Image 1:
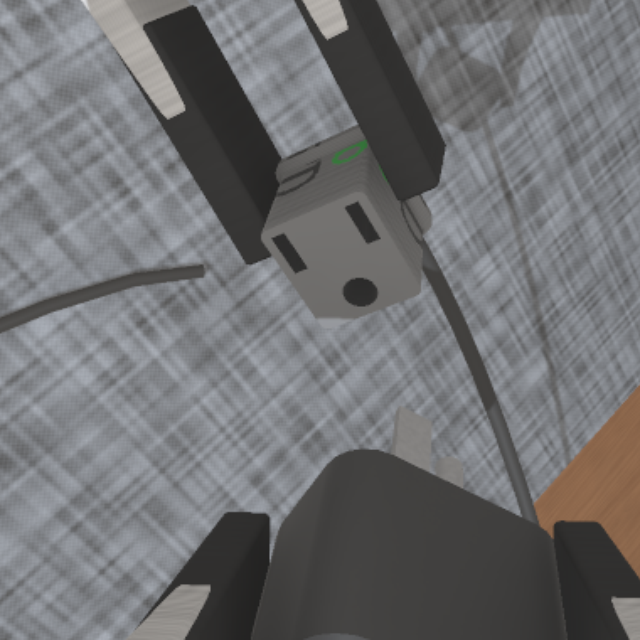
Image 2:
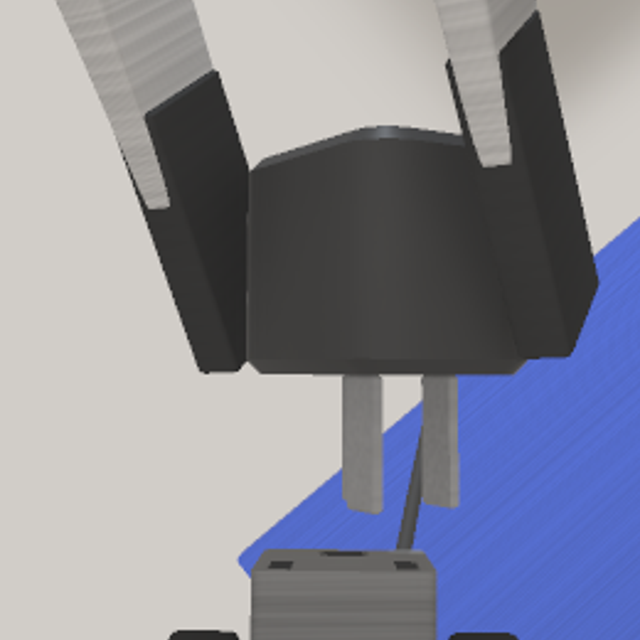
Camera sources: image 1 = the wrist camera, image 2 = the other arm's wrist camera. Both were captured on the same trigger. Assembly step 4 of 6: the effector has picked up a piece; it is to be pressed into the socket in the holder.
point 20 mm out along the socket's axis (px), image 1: (325, 349)
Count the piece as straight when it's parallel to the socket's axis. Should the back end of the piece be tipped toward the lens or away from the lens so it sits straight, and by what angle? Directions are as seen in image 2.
Away from the lens, 3.1°
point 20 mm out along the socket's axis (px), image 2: (344, 367)
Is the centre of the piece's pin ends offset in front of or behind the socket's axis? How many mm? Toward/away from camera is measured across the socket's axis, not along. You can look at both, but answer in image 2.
behind, 38.4 mm
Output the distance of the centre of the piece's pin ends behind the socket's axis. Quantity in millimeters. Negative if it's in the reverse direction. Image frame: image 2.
38.4
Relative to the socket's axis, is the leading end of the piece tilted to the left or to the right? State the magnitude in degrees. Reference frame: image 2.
0.0°
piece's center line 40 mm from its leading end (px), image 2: (380, 219)
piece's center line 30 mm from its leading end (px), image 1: (410, 605)
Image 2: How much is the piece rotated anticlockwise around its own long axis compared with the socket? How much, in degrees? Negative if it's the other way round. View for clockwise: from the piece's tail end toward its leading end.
33.0
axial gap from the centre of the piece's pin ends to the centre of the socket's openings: 3.2 mm
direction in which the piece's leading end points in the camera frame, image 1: [0.08, -0.49, 0.87]
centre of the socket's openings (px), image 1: (342, 264)
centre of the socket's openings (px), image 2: (343, 559)
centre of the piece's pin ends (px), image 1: (420, 450)
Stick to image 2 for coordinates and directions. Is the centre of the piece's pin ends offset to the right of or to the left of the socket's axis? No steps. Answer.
right
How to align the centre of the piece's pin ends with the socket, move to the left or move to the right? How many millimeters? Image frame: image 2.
left, 4.5 mm
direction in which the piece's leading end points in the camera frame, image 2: [0.00, 0.99, -0.15]
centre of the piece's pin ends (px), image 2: (381, 505)
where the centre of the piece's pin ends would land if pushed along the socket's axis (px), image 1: (421, 436)
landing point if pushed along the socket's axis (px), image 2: (381, 528)
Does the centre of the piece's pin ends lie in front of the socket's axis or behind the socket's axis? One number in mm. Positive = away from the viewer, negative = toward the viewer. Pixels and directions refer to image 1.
35.4
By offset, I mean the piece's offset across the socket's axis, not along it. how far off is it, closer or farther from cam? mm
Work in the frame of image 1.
farther, 35.4 mm
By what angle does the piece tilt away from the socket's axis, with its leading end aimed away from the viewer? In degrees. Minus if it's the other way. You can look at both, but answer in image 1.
2.6
